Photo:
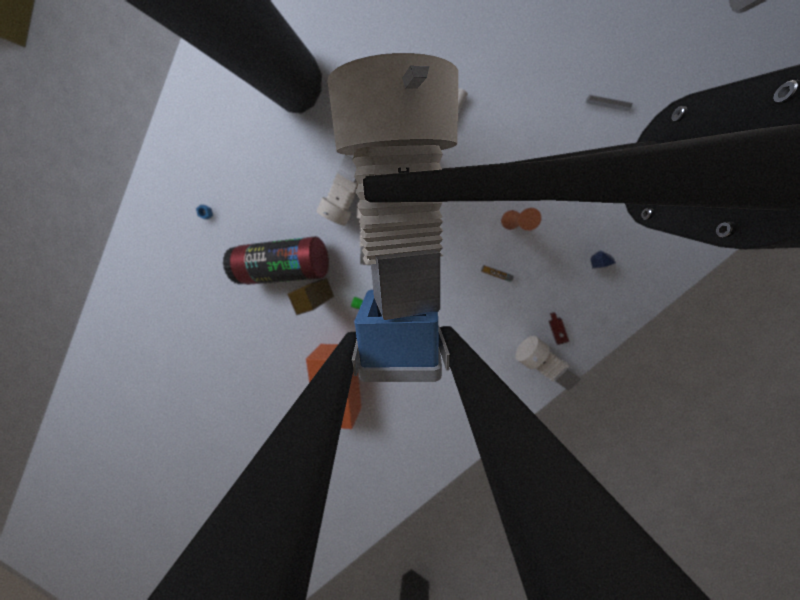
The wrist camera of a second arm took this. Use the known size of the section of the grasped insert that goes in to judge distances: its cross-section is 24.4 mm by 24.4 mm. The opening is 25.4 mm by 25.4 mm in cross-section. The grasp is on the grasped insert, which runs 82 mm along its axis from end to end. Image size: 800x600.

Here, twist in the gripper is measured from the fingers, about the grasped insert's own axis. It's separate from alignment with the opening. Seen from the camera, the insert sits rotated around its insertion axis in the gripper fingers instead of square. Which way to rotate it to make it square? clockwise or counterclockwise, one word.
clockwise
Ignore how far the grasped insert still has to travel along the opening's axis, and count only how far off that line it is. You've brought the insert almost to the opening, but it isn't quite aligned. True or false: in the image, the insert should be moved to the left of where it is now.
True
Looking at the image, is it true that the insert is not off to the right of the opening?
No
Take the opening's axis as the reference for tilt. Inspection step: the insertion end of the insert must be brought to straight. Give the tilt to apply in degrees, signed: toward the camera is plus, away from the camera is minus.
-3°
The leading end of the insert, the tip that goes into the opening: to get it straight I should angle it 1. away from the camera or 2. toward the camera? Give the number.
1
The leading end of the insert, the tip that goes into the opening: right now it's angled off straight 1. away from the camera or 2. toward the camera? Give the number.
2
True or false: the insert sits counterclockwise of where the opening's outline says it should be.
True.
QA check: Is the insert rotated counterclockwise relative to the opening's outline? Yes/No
Yes
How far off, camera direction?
5.6 mm too close to the camera.
